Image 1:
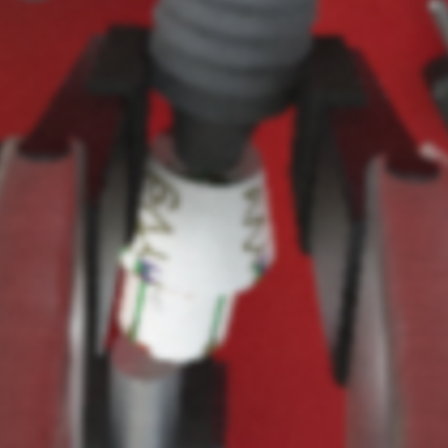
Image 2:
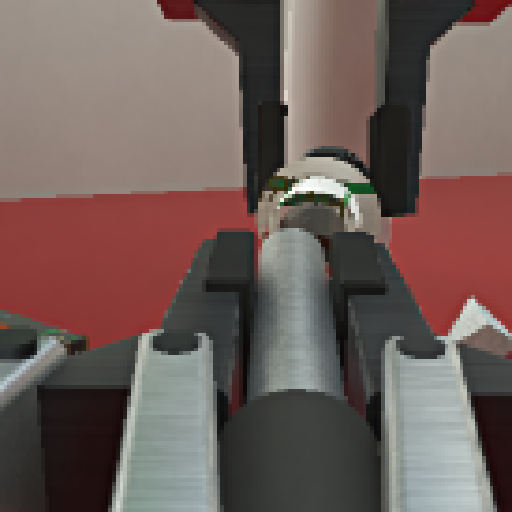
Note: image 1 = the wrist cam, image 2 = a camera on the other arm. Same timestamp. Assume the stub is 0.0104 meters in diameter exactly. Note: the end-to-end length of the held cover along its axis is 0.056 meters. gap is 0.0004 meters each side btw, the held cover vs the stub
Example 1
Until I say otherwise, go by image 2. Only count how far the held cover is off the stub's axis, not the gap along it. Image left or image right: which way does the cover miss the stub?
Image right

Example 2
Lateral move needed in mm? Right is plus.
-4 mm

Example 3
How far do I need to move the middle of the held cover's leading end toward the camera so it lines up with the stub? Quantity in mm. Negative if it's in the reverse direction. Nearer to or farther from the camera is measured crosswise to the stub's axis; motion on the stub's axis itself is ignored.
-1

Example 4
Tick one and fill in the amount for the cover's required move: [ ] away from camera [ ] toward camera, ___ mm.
Away from camera, 1 mm

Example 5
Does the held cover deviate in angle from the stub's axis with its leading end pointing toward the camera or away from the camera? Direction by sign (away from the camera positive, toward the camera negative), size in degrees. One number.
-5.8

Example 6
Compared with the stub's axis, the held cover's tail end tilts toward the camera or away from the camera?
away

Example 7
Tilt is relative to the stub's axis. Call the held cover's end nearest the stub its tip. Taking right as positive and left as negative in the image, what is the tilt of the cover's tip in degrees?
-5.3°
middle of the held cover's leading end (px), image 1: [172, 322]
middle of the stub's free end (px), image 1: [147, 352]
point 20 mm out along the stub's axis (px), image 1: [151, 256]
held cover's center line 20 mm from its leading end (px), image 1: [195, 210]
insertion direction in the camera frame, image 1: [-0.05, 0.78, 0.62]
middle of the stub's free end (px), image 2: [291, 260]
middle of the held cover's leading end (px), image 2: [312, 235]
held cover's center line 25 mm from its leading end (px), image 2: [321, 210]
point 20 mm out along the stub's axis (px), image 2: [290, 225]
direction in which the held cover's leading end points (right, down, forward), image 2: [-0.11, 0.24, -0.96]
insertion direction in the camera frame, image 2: [-0.01, 0.33, -0.94]
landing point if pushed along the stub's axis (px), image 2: [314, 252]
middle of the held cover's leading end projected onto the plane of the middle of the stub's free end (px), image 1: [170, 362]
